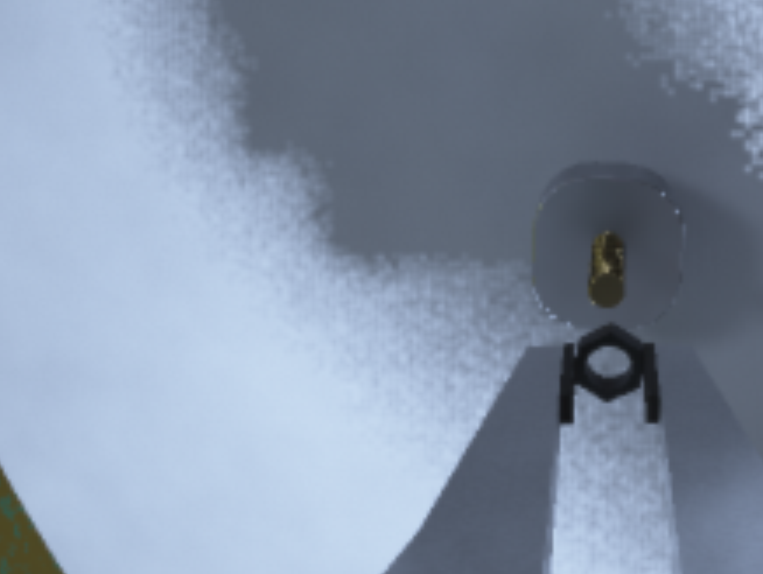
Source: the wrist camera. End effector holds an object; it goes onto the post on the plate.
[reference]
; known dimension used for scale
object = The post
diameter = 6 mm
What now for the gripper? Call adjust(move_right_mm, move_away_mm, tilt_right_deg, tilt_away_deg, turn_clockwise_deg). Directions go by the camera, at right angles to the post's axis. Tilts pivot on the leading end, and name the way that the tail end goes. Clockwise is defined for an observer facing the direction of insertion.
adjust(-0.8, -7.3, 1, 4, 0)
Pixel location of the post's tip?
(606,291)
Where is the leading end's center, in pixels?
(609,356)
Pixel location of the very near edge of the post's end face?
(607,274)
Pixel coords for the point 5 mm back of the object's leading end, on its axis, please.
(608,368)
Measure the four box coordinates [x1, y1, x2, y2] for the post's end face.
[588, 274, 625, 308]
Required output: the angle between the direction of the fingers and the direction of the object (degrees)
7°
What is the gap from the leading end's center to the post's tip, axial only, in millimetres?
8.2 mm
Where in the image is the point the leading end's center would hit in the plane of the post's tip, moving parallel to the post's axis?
(610,334)
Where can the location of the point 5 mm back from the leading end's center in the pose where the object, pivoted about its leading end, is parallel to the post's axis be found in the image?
(609,370)
